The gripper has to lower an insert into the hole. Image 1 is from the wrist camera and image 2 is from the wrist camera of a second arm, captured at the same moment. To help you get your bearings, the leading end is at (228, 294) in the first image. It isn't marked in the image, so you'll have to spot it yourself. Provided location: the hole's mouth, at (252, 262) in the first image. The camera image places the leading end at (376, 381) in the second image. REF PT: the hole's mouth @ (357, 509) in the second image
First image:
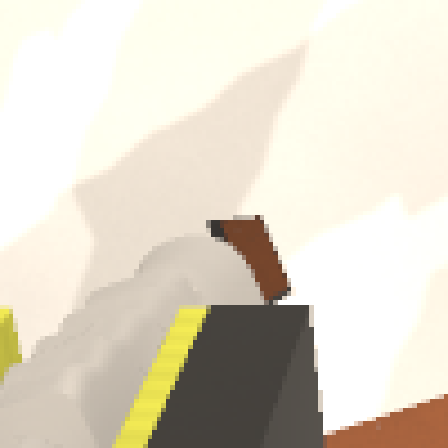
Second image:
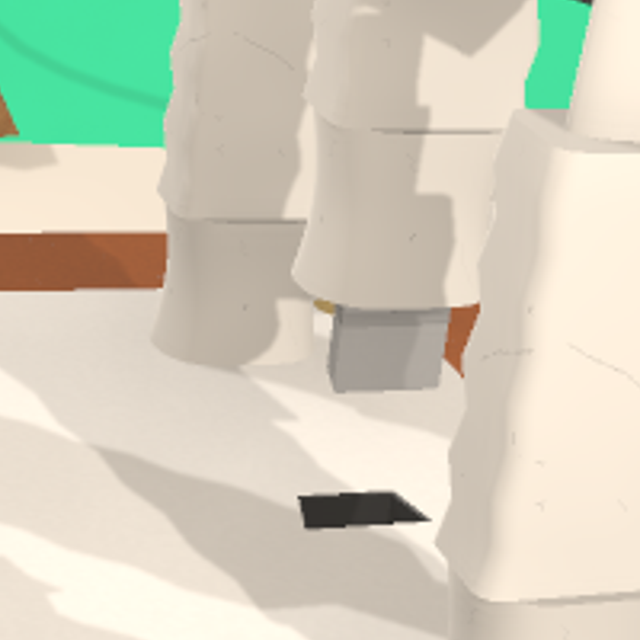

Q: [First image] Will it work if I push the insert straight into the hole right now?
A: Yes. It's lined up and straight, so guide it straight in.
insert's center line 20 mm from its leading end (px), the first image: (178, 356)
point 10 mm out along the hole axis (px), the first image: (231, 288)
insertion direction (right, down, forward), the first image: [0.00, -0.33, 0.94]
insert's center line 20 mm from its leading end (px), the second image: (409, 148)
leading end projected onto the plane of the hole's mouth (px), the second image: (358, 509)
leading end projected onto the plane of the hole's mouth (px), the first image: (252, 263)
